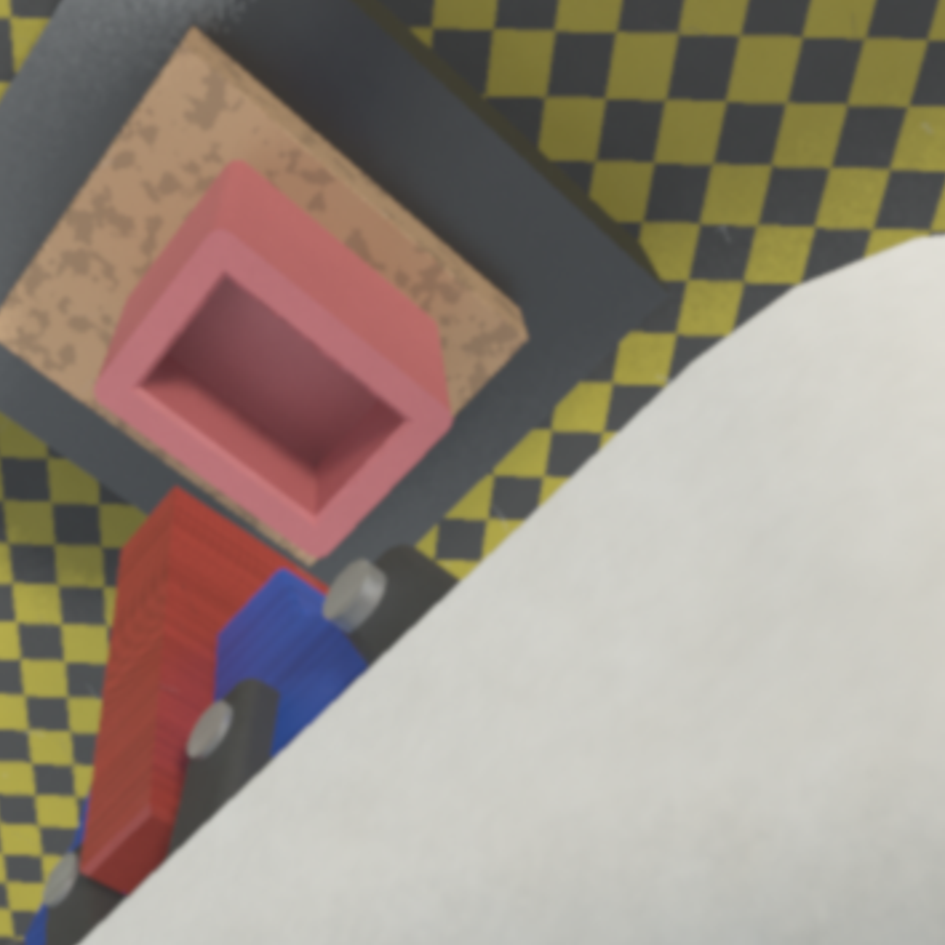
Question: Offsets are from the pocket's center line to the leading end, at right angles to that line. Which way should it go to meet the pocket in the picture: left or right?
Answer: Right
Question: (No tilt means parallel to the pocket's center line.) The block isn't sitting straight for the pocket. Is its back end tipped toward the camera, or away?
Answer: Away
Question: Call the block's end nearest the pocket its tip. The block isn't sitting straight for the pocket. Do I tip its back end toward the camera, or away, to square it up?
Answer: Toward
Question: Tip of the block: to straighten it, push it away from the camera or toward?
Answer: Away
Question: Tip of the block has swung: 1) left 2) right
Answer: 1
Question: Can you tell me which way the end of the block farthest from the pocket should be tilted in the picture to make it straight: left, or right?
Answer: Left
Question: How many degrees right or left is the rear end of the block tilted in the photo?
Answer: 4° right.
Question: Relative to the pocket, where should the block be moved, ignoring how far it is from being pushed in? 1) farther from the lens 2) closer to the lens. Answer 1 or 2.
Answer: 2
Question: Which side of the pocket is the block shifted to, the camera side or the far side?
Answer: The far side, 3 mm.
